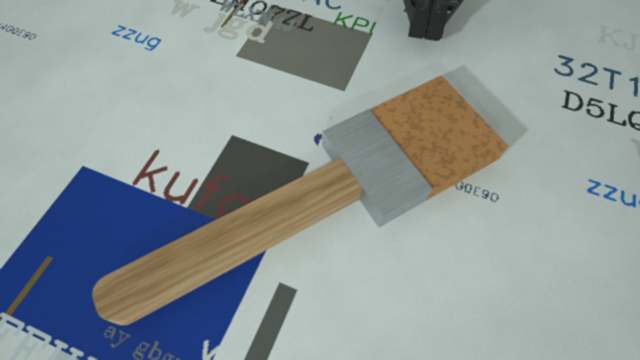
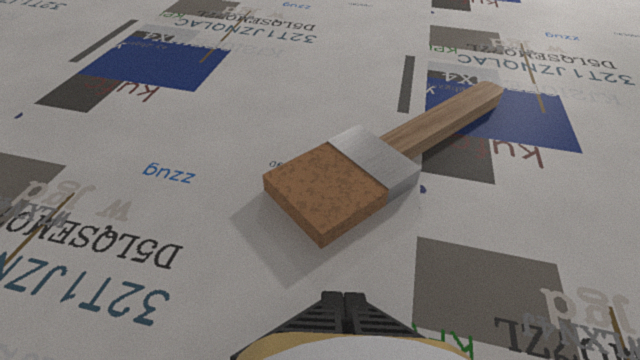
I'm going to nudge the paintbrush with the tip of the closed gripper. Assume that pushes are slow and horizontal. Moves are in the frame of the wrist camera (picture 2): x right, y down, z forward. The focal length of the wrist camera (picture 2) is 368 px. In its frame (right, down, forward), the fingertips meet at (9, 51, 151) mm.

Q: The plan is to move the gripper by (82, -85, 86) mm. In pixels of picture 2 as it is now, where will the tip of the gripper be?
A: (461, 127)

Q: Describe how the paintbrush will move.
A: It slides along with almost no turn.
